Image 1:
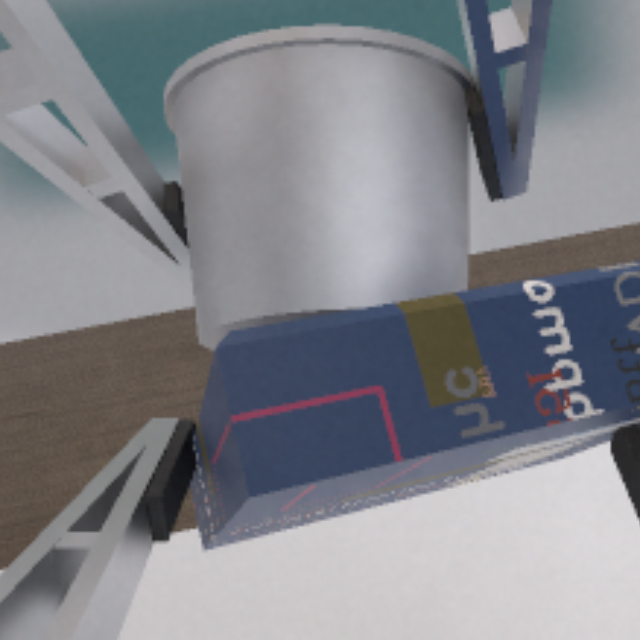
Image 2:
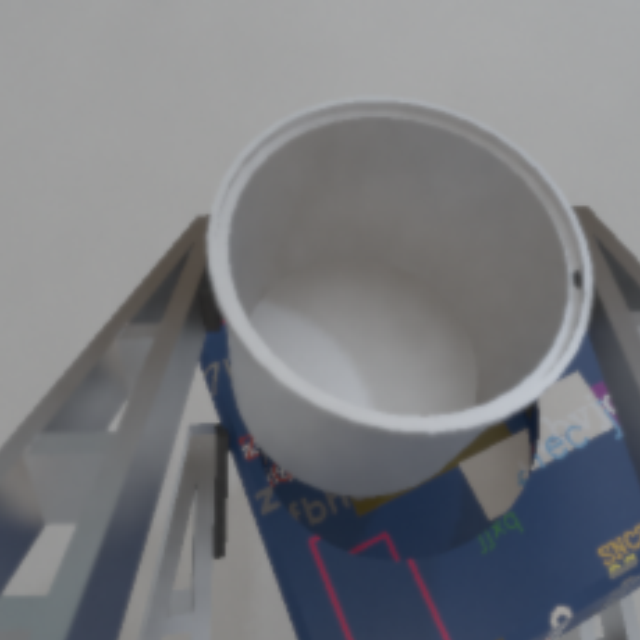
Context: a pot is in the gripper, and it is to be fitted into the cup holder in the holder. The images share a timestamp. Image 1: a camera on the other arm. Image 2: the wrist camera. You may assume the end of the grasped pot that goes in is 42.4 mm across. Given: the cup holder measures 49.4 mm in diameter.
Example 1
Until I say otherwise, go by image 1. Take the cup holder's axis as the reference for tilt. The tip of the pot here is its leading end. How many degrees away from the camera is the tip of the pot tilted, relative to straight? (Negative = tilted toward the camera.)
4°
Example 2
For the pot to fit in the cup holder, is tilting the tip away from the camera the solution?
No
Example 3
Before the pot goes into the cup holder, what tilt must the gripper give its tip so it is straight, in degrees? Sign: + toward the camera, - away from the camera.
+4°
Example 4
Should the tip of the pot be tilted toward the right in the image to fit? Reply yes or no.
yes
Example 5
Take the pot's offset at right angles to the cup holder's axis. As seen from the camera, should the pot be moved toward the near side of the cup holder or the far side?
near
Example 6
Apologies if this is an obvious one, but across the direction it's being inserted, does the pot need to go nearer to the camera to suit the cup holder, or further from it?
nearer
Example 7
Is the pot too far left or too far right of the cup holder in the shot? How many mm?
Left, 5.6 mm
